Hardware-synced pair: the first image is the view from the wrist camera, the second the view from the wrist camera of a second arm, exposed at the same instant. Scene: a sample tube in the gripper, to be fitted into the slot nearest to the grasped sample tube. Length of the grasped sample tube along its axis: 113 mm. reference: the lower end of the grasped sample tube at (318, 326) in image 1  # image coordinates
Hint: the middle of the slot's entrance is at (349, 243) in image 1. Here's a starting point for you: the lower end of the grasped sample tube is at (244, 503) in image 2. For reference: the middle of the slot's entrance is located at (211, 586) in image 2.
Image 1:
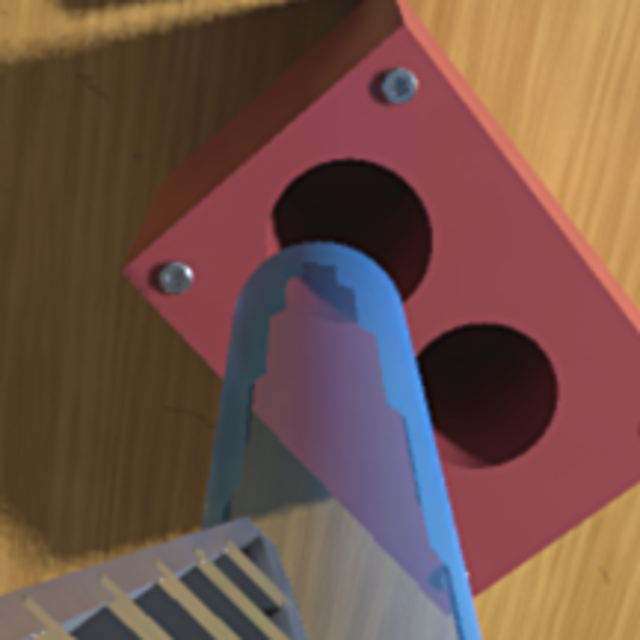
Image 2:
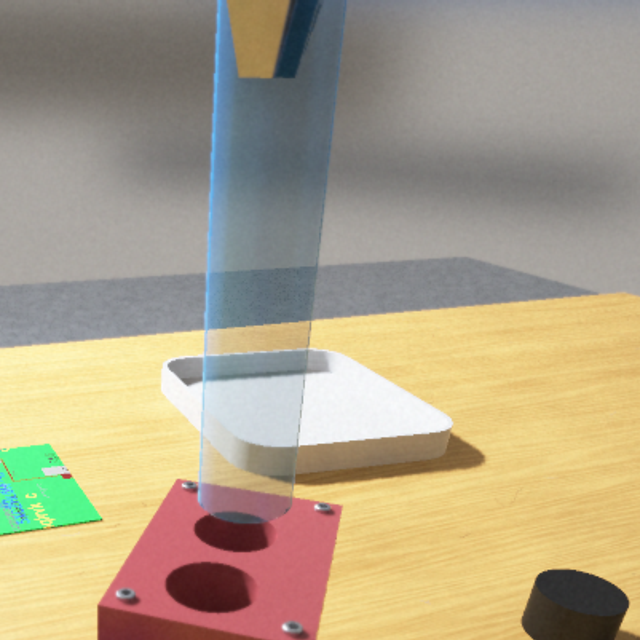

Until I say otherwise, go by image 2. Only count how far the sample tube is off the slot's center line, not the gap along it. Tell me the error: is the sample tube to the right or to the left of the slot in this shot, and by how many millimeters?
To the right, 5.7 millimeters
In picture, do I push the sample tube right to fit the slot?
No
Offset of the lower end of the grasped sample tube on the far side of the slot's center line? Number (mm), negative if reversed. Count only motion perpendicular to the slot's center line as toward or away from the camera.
-0.6
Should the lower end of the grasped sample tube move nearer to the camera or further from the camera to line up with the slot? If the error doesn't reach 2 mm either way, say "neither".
neither
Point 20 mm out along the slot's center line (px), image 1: (351, 286)
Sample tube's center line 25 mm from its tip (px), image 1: (321, 392)
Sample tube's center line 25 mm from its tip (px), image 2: (252, 401)
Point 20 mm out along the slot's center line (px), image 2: (218, 516)
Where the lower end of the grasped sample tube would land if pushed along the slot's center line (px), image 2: (234, 590)
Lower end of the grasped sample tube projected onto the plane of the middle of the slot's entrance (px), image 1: (320, 269)
